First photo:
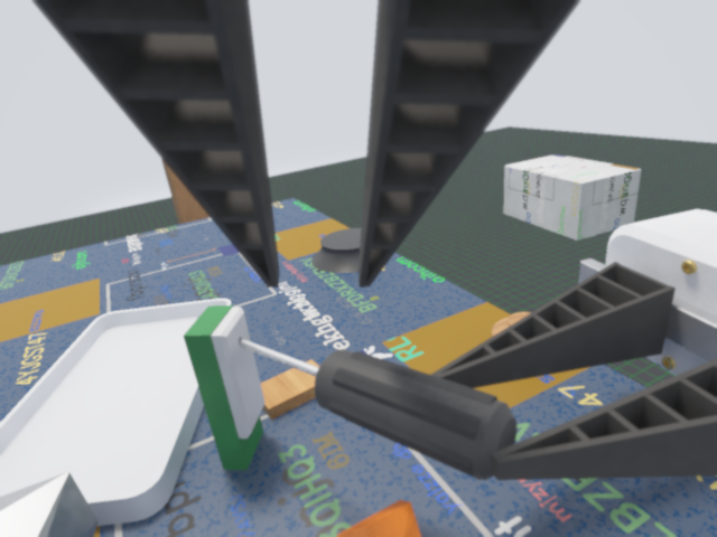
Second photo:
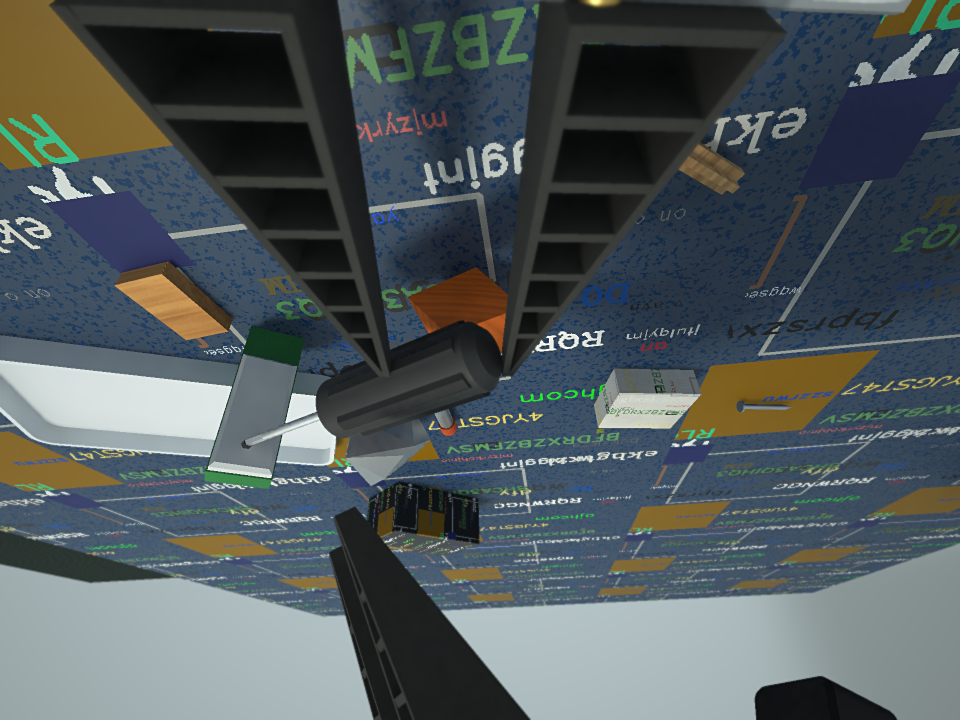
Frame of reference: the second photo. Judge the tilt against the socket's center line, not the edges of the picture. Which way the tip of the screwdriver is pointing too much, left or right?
It points too much to the left.
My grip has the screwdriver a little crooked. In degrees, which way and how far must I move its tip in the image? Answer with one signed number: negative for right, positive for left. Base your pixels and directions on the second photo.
-30°
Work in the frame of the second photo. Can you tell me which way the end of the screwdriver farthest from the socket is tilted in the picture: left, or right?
Right
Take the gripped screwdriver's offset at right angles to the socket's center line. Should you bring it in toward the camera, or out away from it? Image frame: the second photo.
In toward the camera
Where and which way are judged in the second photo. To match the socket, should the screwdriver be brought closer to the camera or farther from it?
Closer
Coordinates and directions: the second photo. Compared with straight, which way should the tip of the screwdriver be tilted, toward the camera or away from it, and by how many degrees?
Toward the camera, 2°
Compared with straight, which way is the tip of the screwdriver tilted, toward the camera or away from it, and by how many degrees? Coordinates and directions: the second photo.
Away from the camera, 2°
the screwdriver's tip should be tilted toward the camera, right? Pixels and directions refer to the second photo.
yes
